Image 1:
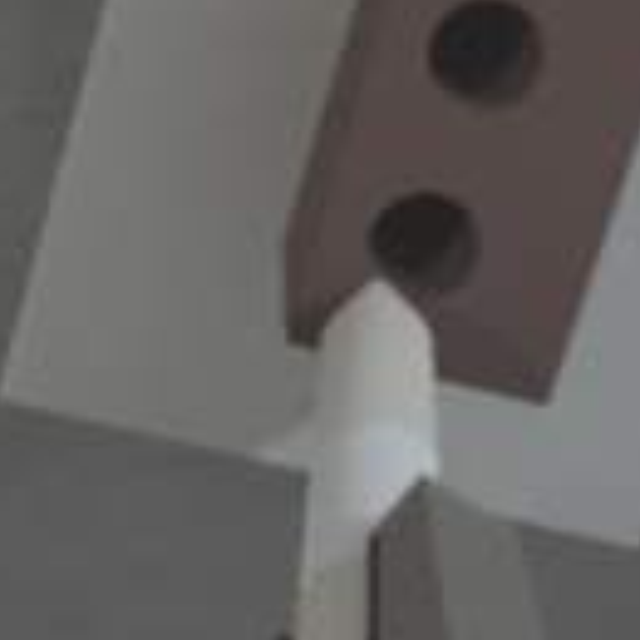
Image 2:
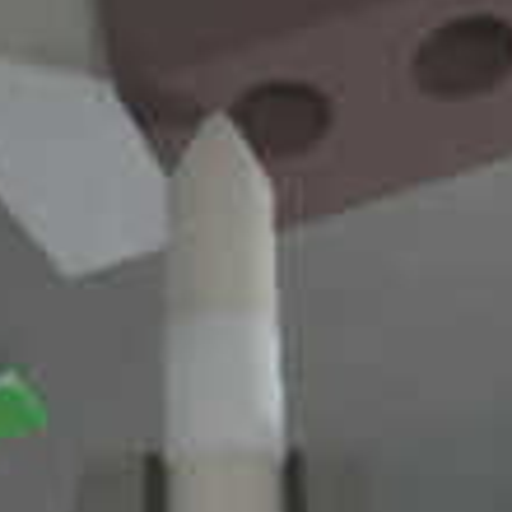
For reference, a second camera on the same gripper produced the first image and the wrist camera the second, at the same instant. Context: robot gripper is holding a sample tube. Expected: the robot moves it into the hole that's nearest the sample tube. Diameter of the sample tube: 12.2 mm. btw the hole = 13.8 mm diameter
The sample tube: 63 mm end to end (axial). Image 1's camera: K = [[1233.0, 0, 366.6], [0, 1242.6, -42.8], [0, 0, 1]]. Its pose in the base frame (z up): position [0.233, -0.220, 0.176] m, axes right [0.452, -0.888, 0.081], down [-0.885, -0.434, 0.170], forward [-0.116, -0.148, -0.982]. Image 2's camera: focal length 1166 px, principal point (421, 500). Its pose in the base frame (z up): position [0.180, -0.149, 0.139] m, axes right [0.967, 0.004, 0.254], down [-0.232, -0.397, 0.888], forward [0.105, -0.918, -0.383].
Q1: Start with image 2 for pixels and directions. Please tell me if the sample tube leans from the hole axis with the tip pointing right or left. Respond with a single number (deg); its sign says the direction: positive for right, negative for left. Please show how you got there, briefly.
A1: Tip at (217, 121)
30 mm back along its center line: (222, 332)
If it were straight, that would be at (268, 328)
The difference has a component of 45.6 px left
At about 9.13 px/mm, that's 45.6 / 9.13 = 5.0 mm
Its back end leans asin(5.0 / 30) = 10° that way, so its tip points right
Answer: 10
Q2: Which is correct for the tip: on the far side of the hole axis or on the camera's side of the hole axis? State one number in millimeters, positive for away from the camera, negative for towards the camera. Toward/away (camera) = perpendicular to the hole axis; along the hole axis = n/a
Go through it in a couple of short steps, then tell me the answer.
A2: Image 2: tip at (217, 121), hole at (277, 122)
Image 1: tip at (377, 291), hole at (424, 247)
Let g be the gap along the axis, d the offset away from image 2's camera, and s the offset to the right in image 2
s ≈ -7.0 mm
In image 2 it looks -1.8 mm out along the axis: 0.75 g + 0.66 d + 0.02 s = -1.8
In image 1 it looks -6.9 mm across the axis (right is positive): 0.75 d + 0.66 s = -6.9
Solving: g = 0.5 mm, d = -3.0 mm
Answer: -3.0
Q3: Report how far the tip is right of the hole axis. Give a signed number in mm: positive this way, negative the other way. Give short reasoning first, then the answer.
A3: Tip at (217, 121), hole at (277, 122)
Gap along the axis ≈ 0.4 mm
Pushed straight in, it lands at (217, 118)
Its miss has a component of 57.6 px left
Scale that way ≈ 8.23 px/mm
Offset = 57.6 / 8.23 = 7.0 mm
Answer: -7.0
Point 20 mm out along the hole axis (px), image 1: (448, 325)
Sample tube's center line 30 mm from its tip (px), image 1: (374, 467)
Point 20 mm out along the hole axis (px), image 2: (313, 253)
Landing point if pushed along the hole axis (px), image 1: (376, 289)
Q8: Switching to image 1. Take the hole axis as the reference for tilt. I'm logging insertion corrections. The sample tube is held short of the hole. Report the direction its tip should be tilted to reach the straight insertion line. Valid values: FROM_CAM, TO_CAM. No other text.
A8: FROM_CAM
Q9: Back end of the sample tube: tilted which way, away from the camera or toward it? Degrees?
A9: Away from the camera, 6°
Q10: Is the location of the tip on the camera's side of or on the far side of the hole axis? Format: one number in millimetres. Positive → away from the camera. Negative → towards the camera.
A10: 3.6
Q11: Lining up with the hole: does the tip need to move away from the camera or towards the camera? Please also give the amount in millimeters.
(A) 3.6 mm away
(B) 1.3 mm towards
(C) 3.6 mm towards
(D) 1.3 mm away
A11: C
